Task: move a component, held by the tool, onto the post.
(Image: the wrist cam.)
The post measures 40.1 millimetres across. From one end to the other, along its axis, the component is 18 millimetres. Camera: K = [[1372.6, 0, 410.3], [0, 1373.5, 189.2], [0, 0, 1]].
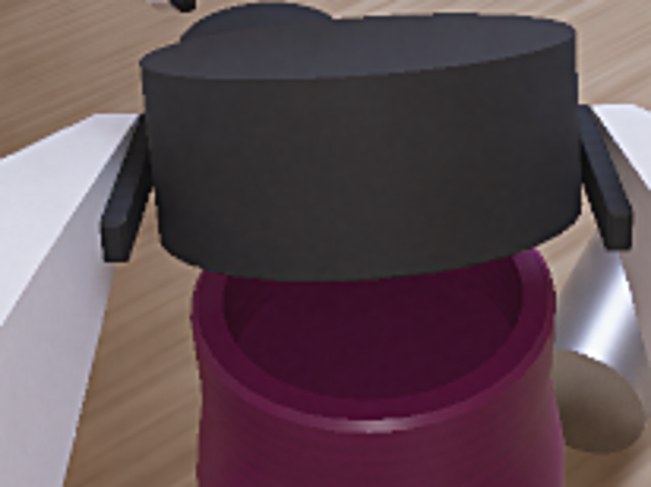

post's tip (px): (373, 289)
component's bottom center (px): (371, 217)
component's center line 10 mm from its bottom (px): (364, 123)
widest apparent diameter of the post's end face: 352 px
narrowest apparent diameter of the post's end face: 236 px
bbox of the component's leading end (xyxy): [160, 168, 582, 282]
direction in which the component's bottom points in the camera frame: [0.07, 0.97, 0.24]
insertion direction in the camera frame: [0.02, 0.79, 0.62]
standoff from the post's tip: 10.2 mm
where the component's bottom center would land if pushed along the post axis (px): (374, 290)
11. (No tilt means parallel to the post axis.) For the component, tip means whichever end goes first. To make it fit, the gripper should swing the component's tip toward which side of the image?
Left
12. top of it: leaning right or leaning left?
left
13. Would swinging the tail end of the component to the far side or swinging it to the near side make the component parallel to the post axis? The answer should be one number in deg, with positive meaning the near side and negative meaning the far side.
24
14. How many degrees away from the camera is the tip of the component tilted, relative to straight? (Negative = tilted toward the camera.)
-24°
